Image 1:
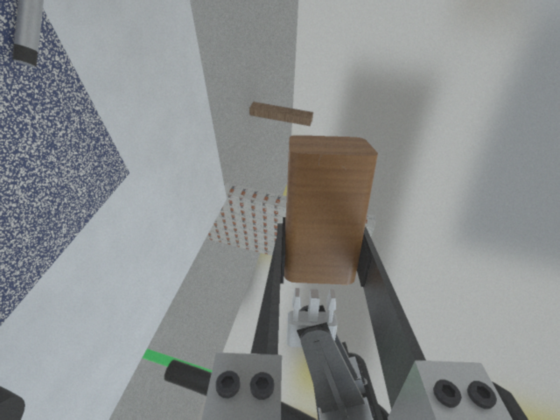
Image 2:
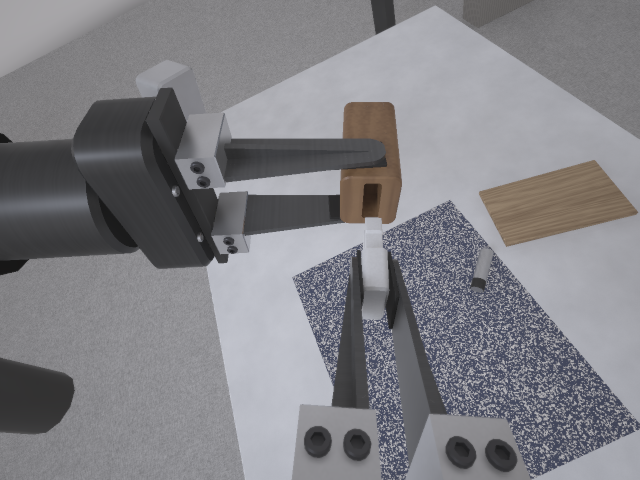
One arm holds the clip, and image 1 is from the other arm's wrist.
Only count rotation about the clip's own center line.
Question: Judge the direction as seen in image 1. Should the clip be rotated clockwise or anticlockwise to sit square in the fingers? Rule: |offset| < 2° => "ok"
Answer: anticlockwise
